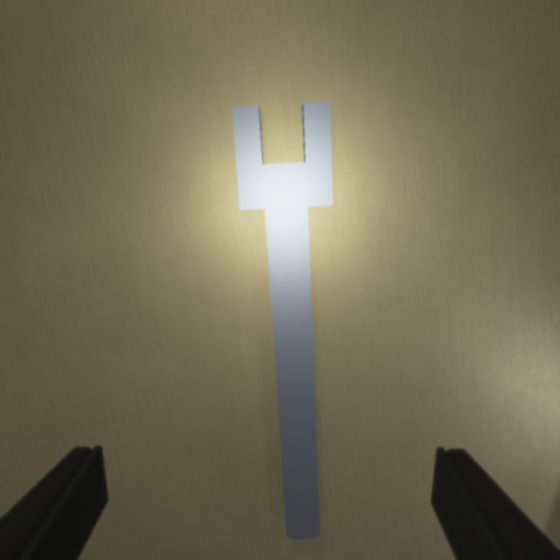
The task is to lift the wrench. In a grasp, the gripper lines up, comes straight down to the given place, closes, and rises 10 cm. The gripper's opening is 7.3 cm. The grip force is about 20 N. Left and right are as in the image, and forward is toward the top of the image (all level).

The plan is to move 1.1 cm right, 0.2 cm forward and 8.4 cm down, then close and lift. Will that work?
Yes.

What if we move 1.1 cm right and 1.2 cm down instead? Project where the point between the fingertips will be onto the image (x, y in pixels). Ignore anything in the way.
(313, 441)

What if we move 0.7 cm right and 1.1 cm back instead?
(299, 514)

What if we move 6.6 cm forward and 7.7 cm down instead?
(274, 169)

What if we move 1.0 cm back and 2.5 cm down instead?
(272, 442)

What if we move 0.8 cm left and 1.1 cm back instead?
(234, 513)

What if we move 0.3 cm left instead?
(256, 473)

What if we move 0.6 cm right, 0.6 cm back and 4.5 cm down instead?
(292, 395)
